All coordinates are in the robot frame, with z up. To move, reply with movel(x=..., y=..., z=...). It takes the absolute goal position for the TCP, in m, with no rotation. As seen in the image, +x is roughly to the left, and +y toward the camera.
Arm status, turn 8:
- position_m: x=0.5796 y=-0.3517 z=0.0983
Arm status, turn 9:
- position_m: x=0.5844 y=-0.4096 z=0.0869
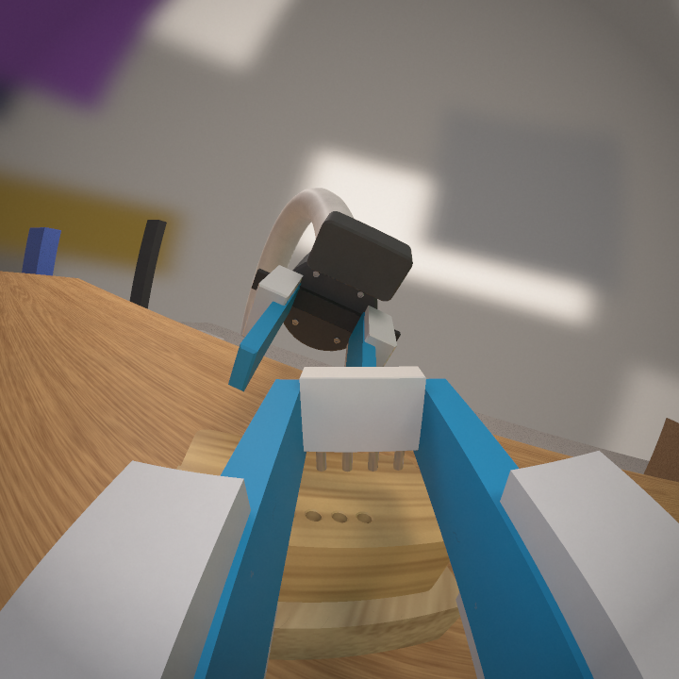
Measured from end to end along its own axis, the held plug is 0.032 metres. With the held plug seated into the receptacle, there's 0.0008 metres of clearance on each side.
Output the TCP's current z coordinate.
0.0869
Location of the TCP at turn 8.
x=0.5796 y=-0.3517 z=0.0983
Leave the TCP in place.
movel(x=0.5844, y=-0.4096, z=0.0869)
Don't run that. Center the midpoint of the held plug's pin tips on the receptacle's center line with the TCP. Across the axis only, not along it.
movel(x=0.5909, y=-0.3975, z=0.0869)
